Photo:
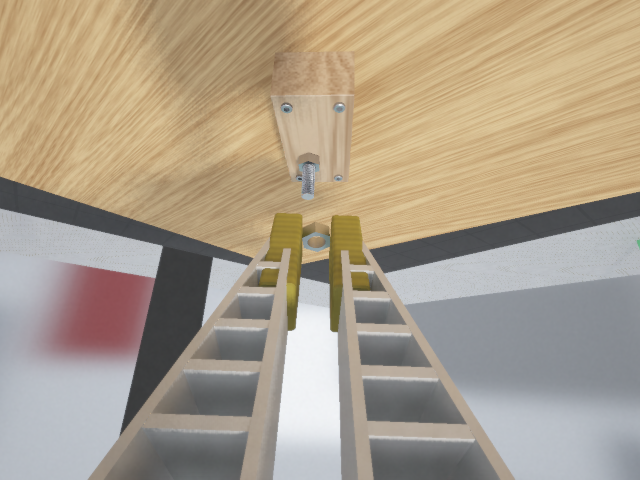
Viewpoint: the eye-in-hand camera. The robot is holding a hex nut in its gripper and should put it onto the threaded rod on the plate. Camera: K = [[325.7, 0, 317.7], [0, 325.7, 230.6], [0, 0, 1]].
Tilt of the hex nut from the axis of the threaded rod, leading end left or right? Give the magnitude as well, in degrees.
Left, 3 degrees
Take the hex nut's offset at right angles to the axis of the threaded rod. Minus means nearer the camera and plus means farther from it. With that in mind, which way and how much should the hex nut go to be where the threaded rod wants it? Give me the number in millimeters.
+23 mm
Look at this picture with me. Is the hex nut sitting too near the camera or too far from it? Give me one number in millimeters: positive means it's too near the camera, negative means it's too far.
+23 mm
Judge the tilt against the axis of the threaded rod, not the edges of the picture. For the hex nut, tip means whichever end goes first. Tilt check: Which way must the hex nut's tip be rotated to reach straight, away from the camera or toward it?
The tip must be rotated 20° toward the camera.
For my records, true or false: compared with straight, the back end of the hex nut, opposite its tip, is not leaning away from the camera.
True
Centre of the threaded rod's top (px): [307, 197]
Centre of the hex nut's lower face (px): [316, 231]
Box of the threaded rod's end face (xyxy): [301, 194, 313, 199]
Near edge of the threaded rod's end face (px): [307, 193]
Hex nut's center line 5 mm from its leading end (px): [316, 242]
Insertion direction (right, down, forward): [0.04, -0.93, 0.38]
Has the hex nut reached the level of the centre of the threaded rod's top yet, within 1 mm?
No
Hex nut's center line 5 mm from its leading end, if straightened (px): [315, 244]
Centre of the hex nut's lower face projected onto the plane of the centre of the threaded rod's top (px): [318, 170]
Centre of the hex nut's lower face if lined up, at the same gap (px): [304, 251]
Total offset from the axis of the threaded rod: 23 mm
